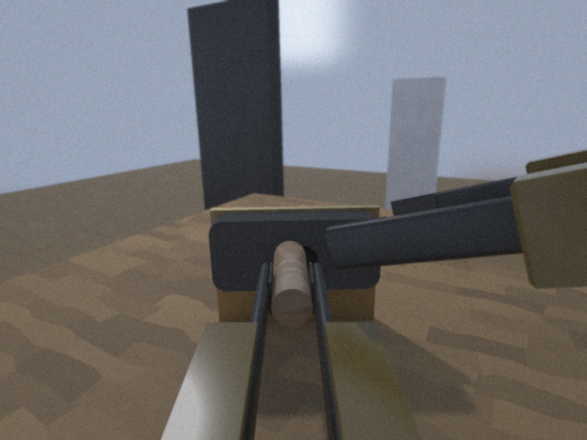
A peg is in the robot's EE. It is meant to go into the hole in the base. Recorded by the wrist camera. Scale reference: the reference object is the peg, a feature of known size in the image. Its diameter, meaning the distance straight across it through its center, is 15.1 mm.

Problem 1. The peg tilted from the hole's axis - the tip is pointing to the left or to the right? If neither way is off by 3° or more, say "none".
none
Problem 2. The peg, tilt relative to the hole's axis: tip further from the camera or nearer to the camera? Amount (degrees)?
1° further
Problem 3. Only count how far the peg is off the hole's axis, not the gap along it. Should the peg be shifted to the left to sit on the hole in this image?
No
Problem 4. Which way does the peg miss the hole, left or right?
left
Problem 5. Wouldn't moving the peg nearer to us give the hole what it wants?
No
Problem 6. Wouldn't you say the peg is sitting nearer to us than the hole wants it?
Yes
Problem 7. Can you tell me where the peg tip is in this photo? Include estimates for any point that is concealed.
(289, 255)
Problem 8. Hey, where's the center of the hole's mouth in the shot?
(303, 260)
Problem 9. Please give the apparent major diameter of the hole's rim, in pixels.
30
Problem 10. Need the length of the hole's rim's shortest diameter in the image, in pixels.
28
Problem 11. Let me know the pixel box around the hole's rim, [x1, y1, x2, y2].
[288, 246, 318, 273]
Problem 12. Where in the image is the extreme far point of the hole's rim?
(303, 274)
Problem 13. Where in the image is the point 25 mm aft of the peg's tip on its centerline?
(290, 277)
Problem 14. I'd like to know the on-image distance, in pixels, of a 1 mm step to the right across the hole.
2.0
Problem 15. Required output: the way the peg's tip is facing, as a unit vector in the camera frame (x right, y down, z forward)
[-0.02, -0.27, 0.96]
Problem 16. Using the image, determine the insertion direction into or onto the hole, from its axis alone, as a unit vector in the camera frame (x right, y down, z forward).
[0.00, -0.29, 0.96]
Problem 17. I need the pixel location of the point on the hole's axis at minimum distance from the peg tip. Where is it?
(303, 264)
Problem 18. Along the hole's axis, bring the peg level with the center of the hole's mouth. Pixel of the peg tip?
(289, 251)
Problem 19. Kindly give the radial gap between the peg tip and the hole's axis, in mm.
8.4
